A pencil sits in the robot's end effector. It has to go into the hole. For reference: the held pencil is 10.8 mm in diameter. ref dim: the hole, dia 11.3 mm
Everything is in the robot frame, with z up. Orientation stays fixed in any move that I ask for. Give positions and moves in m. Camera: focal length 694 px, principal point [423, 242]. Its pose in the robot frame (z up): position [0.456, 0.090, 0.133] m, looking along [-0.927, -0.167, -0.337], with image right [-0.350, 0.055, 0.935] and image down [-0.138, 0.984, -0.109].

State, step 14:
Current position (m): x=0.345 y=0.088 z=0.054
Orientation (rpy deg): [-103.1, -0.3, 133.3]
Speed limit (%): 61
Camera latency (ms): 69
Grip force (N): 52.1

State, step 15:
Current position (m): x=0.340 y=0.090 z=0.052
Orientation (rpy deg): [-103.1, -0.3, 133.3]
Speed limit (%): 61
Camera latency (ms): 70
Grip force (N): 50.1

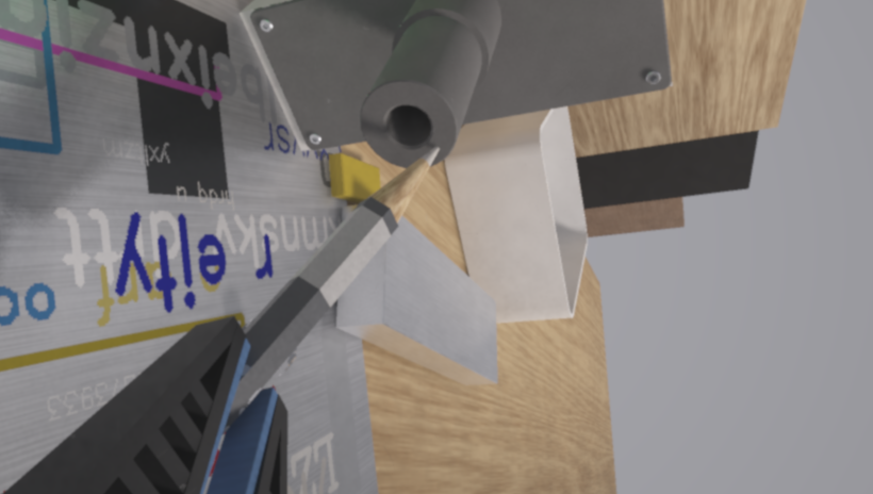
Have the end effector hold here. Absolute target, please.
x=0.340 y=0.090 z=0.052

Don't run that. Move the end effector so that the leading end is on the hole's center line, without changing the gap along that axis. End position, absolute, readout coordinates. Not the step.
x=0.345 y=0.085 z=0.046

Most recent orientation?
[-103.1, -0.3, 133.3]

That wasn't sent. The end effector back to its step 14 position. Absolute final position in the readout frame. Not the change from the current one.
x=0.345 y=0.088 z=0.054
